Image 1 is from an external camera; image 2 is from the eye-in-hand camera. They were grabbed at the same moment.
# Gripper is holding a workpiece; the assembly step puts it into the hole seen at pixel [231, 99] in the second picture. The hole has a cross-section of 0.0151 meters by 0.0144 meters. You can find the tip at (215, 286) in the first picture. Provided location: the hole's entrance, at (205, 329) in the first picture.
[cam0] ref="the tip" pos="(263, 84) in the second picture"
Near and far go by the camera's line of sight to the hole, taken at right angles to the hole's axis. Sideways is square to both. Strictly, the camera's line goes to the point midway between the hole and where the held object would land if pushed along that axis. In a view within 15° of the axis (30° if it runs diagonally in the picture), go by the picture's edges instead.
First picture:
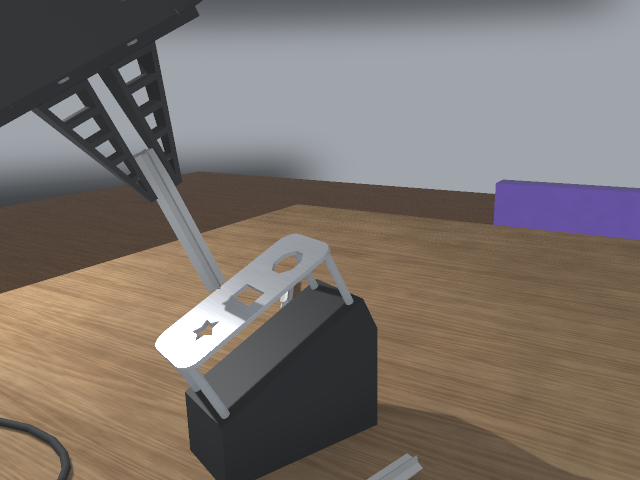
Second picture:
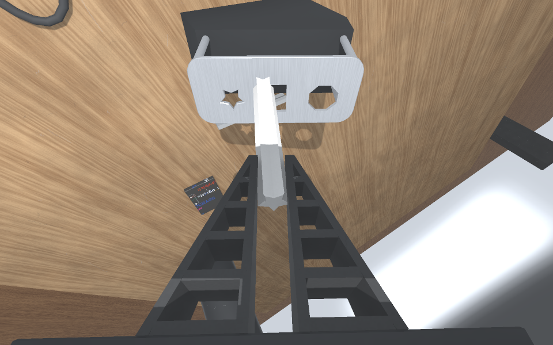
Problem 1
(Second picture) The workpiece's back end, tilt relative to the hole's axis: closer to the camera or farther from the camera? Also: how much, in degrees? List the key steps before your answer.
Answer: If it were straight, the workpiece would be seen about 30° from end-on
It's seen about 29° from end-on
Its back end leans 30 - 29 = 1° closer to the camera, so its tip points farther from the camera
So: 1 deg closer

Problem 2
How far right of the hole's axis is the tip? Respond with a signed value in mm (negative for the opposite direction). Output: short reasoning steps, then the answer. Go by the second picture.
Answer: Tip at (263, 84), hole at (231, 99)
Gap along the axis ≈ 8.4 mm
Pushed straight in, it lands at (263, 77)
Its miss has a component of 29.1 px right
Scale that way ≈ 1.6 px/mm
Offset = 29.1 / 1.6 = 18.2 mm
So: 18.2

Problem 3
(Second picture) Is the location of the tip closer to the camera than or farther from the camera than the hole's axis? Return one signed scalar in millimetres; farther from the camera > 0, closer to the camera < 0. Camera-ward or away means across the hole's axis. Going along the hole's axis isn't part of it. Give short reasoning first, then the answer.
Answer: The second picture: tip at (263, 84), hole at (231, 99)
The first picture: tip at (215, 286), hole at (205, 329)
Let g be the gap along the axis, d the offset away from the second picture's camera, and s the offset to the right in the second picture
s ≈ 18.2 mm
In the second picture it looks -12.1 mm out along the axis: 0.55 g + 0.83 d - 0.08 s = -12.1
In the first picture it looks 16.6 mm out along the axis: 0.86 g - 0.51 d = 16.6
Solving: g = 8.4 mm, d = -18.4 mm
So: -18.4

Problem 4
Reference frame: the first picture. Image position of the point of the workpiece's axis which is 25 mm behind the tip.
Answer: (196, 250)

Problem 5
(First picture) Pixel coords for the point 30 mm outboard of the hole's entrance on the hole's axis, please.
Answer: (176, 287)

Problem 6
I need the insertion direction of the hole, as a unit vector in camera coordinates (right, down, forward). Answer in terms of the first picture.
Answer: [0.39, 0.78, 0.48]

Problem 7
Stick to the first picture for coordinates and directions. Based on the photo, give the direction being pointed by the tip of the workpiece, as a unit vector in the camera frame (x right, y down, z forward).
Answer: [0.35, 0.82, 0.45]

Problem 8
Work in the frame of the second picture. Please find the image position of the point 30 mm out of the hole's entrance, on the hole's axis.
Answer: (226, 128)

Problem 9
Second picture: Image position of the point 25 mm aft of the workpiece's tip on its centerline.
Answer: (265, 109)

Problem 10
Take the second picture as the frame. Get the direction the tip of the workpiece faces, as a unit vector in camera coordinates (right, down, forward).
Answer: [-0.08, -0.75, 0.66]

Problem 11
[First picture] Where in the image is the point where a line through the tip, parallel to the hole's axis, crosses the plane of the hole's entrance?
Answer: (223, 297)
